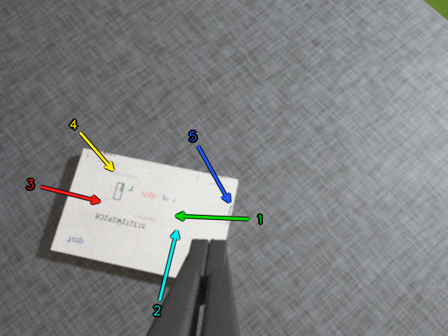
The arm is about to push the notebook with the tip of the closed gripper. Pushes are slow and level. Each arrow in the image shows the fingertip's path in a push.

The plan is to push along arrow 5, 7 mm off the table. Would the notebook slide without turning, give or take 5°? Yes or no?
No
